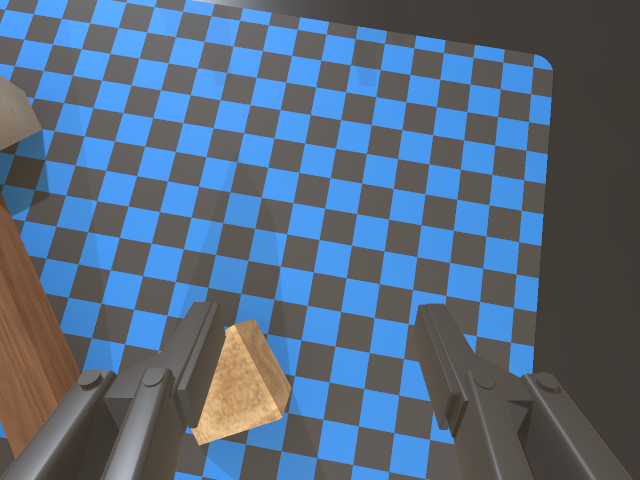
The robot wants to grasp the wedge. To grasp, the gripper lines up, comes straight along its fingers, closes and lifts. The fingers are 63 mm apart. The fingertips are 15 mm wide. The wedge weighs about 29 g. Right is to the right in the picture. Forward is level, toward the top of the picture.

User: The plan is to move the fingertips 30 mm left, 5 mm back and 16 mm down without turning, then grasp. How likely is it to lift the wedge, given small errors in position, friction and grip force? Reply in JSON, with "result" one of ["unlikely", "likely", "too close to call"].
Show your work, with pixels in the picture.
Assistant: Open fingertips: [153, 330] and [322, 332]
Their height above the table: 50 mm
Way in: clear.
Between the pads: nothing. They close 3 mm short of it.
Answer: {"result": "unlikely"}
